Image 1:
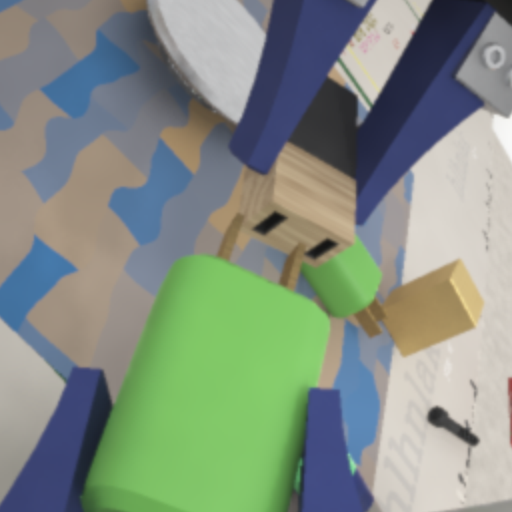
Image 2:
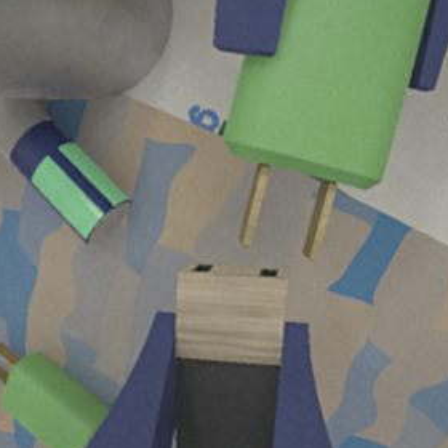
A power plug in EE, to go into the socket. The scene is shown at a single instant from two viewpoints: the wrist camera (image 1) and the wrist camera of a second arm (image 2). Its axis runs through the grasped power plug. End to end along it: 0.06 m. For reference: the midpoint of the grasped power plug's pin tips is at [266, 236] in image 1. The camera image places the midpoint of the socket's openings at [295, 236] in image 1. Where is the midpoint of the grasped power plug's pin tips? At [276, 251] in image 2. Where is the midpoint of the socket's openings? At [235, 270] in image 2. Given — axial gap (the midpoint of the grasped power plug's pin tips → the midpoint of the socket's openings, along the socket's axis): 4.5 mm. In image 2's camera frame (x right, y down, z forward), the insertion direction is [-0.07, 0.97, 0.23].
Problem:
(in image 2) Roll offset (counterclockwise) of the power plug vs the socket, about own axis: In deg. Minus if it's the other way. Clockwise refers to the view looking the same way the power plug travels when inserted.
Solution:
+13
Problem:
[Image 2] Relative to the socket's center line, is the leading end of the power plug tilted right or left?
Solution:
Left
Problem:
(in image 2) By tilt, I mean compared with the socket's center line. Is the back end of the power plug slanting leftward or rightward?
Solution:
It slants rightward.
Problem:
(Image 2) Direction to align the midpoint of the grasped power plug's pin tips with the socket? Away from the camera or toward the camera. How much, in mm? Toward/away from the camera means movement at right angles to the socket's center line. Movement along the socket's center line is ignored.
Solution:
2 mm away
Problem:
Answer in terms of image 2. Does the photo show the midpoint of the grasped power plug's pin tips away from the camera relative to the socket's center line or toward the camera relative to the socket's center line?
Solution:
Toward
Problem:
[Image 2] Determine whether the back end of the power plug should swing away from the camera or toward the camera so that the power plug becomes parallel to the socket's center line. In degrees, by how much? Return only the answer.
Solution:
1 deg away
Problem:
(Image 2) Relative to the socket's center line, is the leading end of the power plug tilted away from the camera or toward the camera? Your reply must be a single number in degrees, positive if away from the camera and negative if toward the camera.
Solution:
+1
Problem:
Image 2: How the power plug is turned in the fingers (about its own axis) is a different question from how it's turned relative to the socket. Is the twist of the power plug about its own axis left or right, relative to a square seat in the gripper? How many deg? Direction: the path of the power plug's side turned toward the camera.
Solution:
22 deg left
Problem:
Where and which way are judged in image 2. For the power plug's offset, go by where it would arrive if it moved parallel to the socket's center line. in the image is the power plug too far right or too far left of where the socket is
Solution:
too far right
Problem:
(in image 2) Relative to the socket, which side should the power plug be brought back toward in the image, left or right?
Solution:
Left
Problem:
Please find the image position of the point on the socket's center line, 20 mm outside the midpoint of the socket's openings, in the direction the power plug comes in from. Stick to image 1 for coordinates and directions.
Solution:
[288, 326]
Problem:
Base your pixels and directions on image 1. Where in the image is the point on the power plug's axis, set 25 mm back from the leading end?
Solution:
[231, 347]
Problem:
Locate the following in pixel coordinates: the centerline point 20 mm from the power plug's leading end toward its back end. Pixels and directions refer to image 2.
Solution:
[304, 147]
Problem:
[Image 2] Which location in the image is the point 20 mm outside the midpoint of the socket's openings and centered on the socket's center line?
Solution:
[242, 165]
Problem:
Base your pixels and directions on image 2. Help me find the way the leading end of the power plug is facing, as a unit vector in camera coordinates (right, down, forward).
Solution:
[-0.25, 0.94, 0.23]
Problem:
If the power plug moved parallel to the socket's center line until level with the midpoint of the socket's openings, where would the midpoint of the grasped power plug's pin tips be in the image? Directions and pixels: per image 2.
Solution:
[275, 274]
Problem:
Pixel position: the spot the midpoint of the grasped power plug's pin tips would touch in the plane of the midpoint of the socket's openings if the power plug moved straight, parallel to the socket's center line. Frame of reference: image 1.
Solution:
[268, 217]
